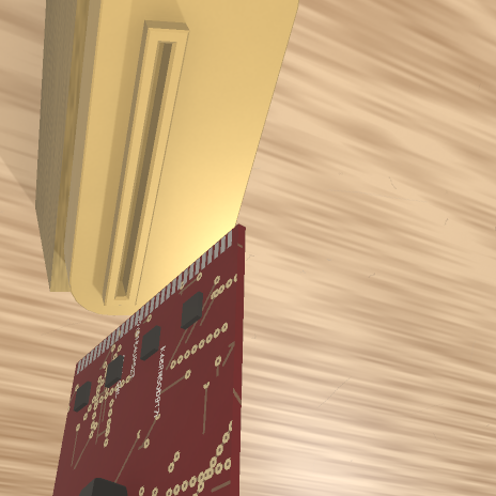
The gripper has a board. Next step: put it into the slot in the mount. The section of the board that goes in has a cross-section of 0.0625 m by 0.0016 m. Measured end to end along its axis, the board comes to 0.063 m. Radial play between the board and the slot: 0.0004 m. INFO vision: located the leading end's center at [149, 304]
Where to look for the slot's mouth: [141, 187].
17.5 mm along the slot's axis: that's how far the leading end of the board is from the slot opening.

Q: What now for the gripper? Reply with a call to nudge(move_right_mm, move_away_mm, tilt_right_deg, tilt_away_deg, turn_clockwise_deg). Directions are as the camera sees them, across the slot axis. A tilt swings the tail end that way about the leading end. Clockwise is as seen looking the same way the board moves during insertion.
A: nudge(5.4, -16.2, 18, -6, -23)

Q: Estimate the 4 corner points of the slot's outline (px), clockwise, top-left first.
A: [160, 46], [172, 47], [126, 296], [117, 297]

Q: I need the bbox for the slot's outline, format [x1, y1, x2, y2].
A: [117, 46, 172, 297]

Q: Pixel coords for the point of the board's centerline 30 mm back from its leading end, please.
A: [133, 435]

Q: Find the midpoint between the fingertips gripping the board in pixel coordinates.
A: [123, 492]

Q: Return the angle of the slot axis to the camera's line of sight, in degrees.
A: 37°

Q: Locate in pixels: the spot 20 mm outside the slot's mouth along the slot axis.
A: [160, 248]

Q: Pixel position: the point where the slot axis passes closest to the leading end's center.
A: [158, 239]

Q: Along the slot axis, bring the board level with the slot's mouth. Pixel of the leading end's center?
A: [134, 250]
